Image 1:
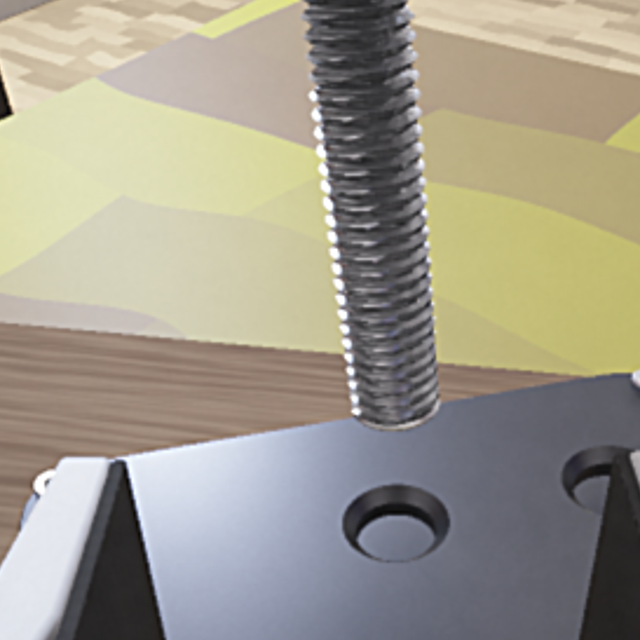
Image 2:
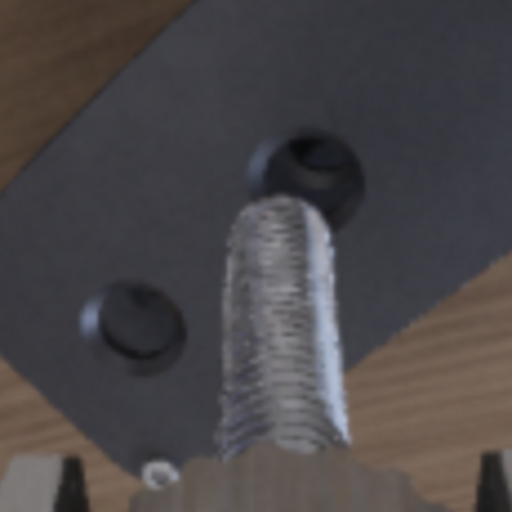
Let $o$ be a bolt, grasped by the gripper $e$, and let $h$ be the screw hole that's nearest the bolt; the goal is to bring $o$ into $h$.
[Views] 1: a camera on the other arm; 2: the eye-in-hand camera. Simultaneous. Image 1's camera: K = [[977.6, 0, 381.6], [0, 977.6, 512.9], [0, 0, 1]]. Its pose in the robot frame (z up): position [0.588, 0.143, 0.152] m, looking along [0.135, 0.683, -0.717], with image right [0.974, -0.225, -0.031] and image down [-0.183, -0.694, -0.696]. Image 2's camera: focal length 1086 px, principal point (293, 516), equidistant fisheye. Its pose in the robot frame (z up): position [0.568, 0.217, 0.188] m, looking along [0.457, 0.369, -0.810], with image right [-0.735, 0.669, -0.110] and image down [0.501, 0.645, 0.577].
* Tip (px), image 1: (396, 409)
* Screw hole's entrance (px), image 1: (395, 521)
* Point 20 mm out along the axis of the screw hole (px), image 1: (392, 420)
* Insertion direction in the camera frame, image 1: [0.03, 0.70, 0.72]
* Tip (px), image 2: (279, 239)
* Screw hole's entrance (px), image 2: (305, 183)
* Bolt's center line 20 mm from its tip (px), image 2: (280, 326)
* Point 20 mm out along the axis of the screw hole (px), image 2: (288, 234)
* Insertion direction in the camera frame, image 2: [0.11, -0.58, 0.81]
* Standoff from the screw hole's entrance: 0.0224 m
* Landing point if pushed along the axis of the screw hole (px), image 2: (299, 181)
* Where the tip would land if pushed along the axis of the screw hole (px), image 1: (399, 525)
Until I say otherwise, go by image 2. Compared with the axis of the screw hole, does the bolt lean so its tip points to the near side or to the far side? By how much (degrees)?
Near side, 3°
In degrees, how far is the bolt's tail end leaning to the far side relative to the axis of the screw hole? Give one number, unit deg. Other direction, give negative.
3
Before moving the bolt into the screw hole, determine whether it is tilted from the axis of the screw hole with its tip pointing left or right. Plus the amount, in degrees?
Left, 9°
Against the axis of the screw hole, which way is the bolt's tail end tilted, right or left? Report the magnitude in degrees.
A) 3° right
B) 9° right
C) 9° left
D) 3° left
B
